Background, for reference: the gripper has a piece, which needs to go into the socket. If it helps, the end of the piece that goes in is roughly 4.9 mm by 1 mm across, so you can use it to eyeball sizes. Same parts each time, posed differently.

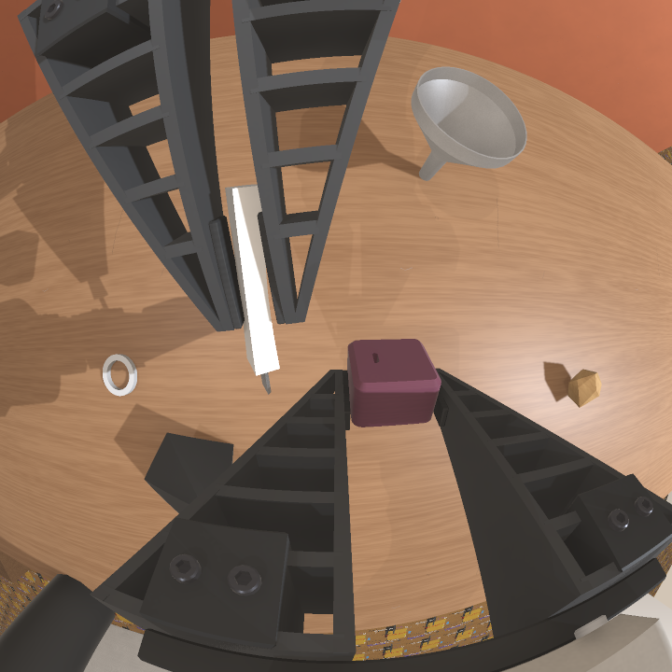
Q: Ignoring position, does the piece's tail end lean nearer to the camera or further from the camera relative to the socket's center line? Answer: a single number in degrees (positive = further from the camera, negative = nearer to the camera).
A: 0

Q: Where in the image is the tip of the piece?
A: (267, 388)

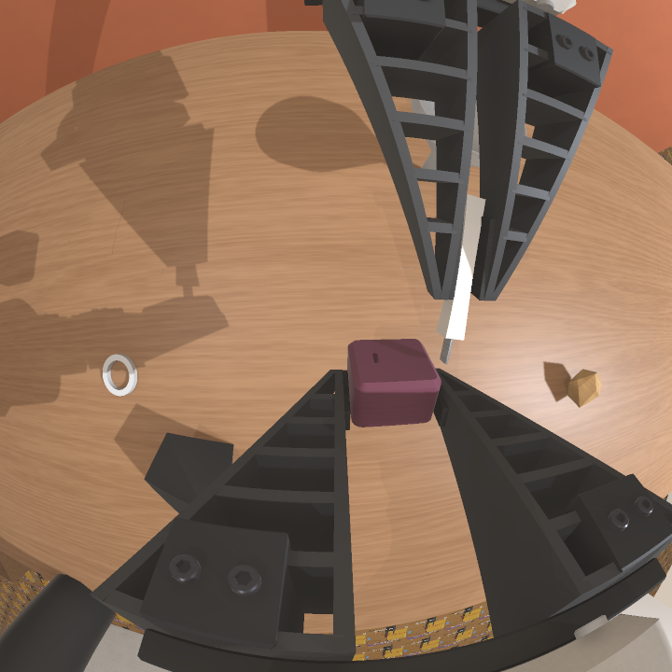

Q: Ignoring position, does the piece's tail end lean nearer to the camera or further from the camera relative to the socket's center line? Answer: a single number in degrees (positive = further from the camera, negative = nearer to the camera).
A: +19

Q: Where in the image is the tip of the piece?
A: (443, 362)

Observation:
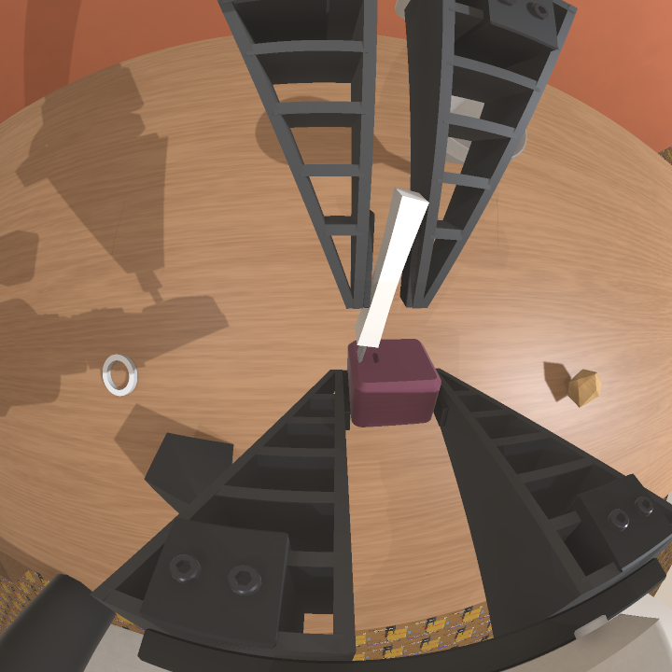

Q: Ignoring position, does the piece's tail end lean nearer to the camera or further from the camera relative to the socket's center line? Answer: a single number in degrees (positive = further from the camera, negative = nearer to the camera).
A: -8

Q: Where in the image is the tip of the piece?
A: (359, 357)

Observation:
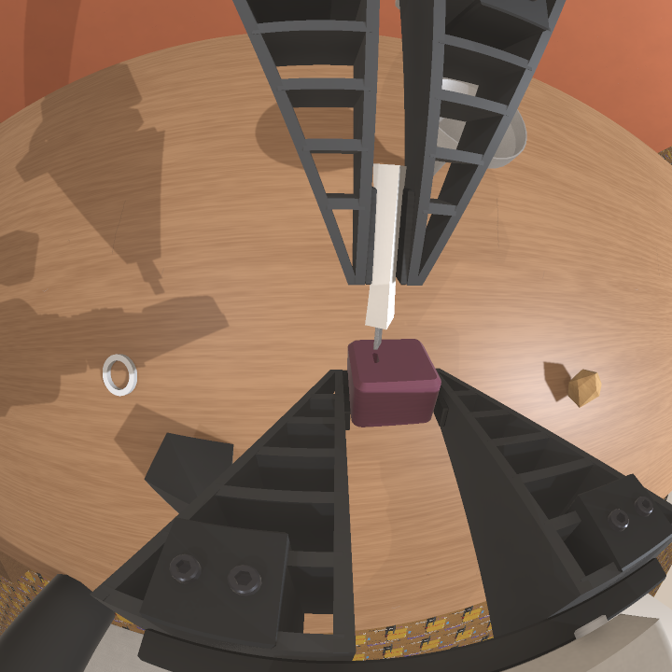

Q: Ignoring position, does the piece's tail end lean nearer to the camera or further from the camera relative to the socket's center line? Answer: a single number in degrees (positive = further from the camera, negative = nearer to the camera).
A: 0

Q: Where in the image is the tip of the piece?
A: (377, 345)

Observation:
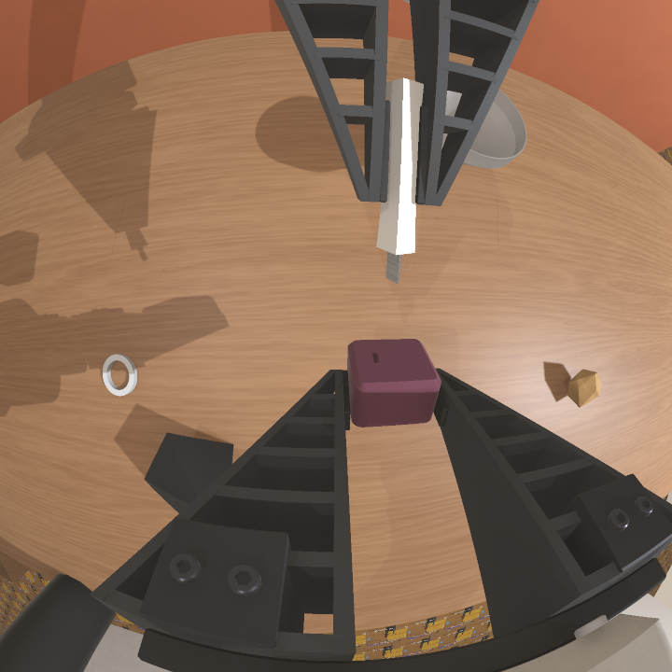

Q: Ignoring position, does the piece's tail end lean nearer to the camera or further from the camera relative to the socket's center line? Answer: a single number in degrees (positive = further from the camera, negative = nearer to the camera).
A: 0

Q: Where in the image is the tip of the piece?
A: (392, 280)

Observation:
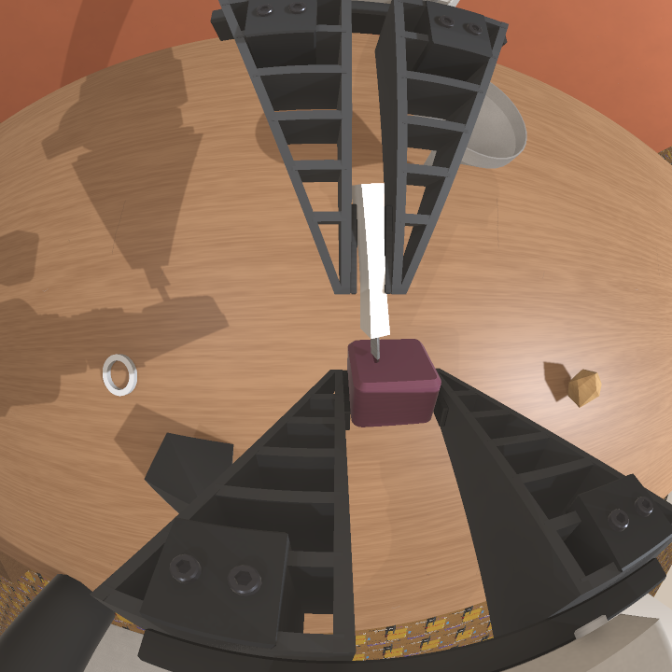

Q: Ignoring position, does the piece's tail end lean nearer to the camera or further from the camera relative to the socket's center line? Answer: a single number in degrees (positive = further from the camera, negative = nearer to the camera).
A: +4

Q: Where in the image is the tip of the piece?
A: (375, 356)

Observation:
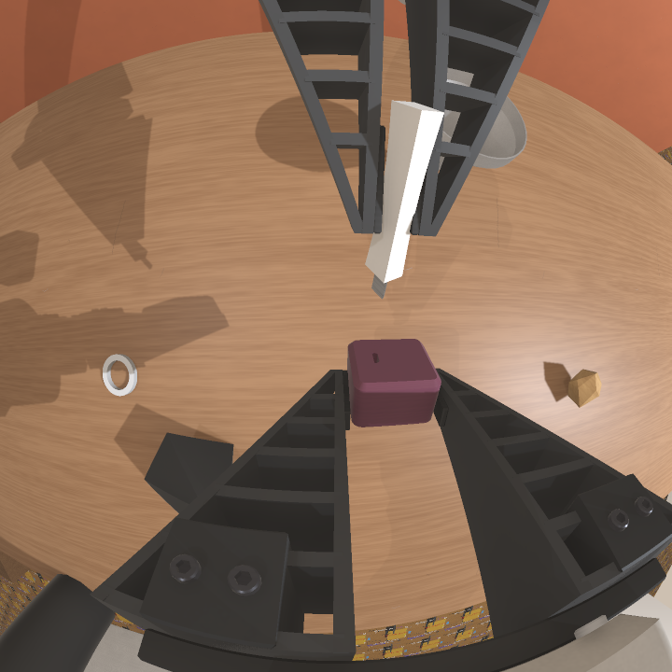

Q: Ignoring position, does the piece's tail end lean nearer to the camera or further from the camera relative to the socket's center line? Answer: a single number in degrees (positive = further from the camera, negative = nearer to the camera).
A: -20

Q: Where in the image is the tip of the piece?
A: (378, 293)

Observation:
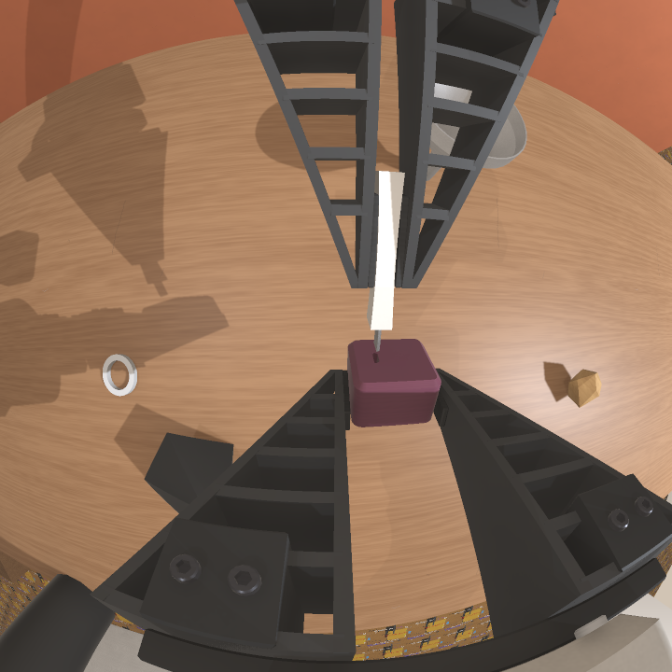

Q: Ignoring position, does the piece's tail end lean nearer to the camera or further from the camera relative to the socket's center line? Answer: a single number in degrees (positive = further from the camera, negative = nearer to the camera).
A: 0

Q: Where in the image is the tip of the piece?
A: (376, 347)
